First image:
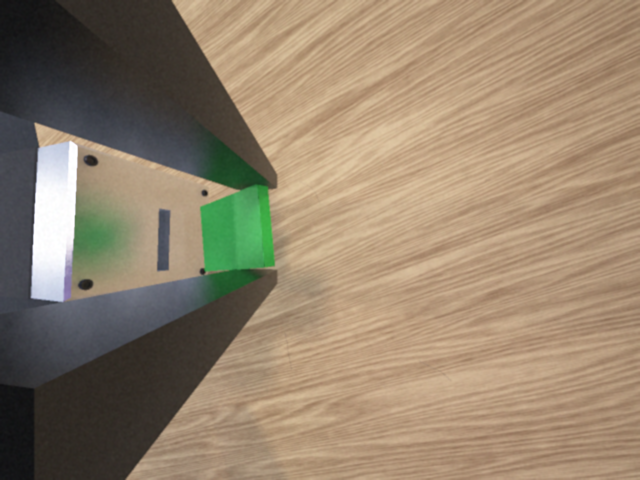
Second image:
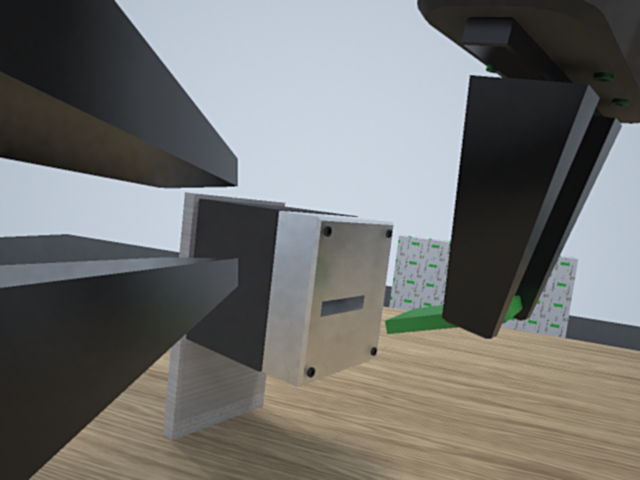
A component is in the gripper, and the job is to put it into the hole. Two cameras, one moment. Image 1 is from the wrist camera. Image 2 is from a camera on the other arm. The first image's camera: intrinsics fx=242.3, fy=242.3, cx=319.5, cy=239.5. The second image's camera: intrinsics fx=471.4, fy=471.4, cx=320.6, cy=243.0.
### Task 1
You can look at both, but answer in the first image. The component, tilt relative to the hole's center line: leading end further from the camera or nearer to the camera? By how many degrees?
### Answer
further, 19 degrees
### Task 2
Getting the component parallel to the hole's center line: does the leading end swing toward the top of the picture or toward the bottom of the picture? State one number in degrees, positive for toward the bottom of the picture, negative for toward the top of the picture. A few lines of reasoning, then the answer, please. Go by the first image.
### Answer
Leading end at (207, 238)
30 mm back along its center line: (246, 230)
If it were straight, that would be at (263, 238)
The difference has a component of 7.9 px toward the top of the picture
At about 2.42 px/mm, that's 7.9 / 2.42 = 3.3 mm
Its tail end leans asin(3.3 / 30) = 6° that way, so its leading end points toward the bottom of the picture
Answer: -6
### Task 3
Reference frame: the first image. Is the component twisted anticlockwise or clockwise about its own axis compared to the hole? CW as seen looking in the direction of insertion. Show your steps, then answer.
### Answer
Across its leading end, its midline runs from (205, 207) to (210, 270)
Matched to the hole, that would run from (206, 207) to (208, 271)
So it's rolled about 2° anticlockwise
Answer: anticlockwise
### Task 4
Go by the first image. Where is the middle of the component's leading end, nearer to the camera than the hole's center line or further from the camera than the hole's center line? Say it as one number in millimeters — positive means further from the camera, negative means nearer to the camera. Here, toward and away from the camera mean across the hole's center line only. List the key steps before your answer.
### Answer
The first image: leading end at (207, 238), hole at (163, 239)
The second image: leading end at (401, 320), hole at (343, 305)
Let g be the gap along the axis, d the offset away from the first image's camera, and s the offset downward in the first image
s ≈ -0.4 mm
In the first image it looks 17.3 mm out along the axis: 0.63 g + 0.78 d = 17.3
In the second image it looks -0.5 mm across the axis (down is positive): 0.95 d + 0.3 s = -0.5
Solving: g = 28.0 mm, d = -0.4 mm
Answer: -0.4
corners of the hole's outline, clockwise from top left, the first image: (158, 208), (170, 210), (168, 270), (156, 271)
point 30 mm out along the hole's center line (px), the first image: (211, 239)
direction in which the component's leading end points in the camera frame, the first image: [-0.79, 0.11, 0.60]
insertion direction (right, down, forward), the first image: [-0.95, 0.01, 0.31]
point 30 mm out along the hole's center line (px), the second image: (405, 322)
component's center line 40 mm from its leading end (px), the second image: (506, 308)
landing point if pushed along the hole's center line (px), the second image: (344, 304)
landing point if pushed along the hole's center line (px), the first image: (163, 239)
